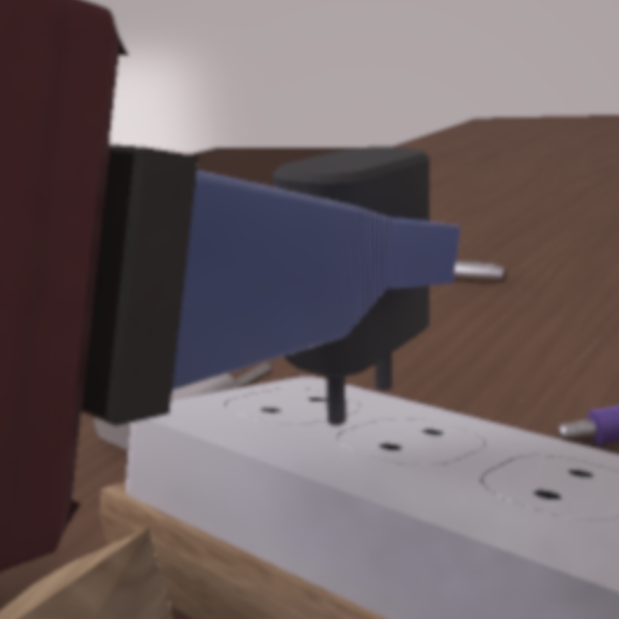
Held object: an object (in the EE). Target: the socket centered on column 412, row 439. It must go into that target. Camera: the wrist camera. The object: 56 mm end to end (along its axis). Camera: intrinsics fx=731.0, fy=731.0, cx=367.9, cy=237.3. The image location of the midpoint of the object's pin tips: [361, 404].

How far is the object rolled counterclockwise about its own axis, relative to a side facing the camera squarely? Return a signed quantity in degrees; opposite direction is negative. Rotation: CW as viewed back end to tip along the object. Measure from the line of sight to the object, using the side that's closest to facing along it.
-34.8

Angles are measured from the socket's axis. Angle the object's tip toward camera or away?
toward

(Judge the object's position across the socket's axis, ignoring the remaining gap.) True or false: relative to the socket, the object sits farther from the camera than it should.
False

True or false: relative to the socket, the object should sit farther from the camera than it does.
True

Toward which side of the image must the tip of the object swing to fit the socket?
Left

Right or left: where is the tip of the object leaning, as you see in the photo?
right
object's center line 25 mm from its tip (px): [359, 301]
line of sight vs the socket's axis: 73.8 degrees
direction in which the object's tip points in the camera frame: [0.02, 0.96, 0.26]
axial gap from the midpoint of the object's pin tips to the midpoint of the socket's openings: 10.0 mm
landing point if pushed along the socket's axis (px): [357, 447]
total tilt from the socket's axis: 15.4 degrees
